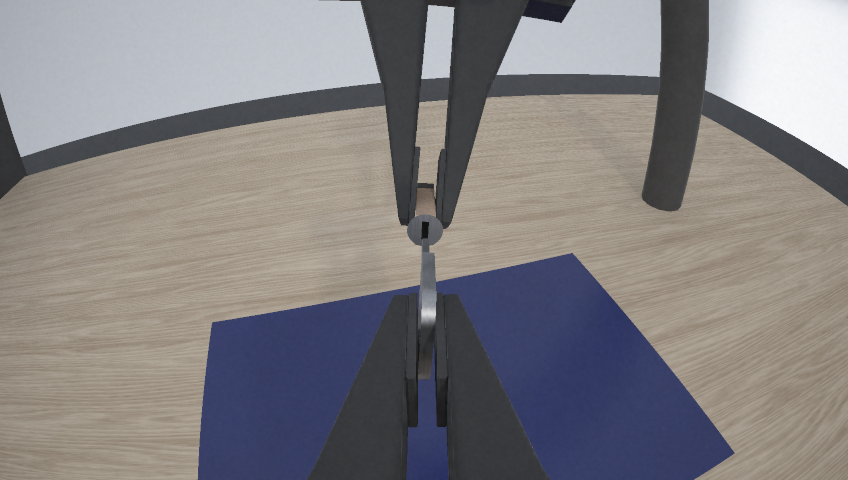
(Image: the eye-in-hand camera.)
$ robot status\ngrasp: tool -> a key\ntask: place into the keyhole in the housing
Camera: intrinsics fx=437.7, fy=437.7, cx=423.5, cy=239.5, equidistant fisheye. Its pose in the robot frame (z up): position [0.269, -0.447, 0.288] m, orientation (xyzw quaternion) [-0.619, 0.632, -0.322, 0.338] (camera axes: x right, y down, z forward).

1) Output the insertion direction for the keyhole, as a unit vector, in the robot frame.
[0.99, 0.00, -0.11]
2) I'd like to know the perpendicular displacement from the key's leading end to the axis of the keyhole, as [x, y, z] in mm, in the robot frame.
[0.0, 0.0, -0.1]
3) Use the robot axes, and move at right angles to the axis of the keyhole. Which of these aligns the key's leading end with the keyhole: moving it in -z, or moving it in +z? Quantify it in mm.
0 mm
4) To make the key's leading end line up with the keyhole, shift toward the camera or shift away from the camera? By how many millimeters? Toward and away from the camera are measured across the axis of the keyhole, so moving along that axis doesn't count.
0 mm
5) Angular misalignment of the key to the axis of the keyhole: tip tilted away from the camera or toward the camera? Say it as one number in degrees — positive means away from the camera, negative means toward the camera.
0
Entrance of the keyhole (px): [425, 230]
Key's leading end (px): [425, 243]
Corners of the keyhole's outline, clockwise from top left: [422, 221], [429, 221], [427, 239], [421, 239]
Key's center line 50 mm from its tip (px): [426, 343]
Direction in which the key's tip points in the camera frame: [0.00, -0.48, 0.88]
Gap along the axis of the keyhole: 10 mm
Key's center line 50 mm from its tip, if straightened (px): [426, 343]
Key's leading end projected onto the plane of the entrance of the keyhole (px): [424, 230]
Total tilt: 0°
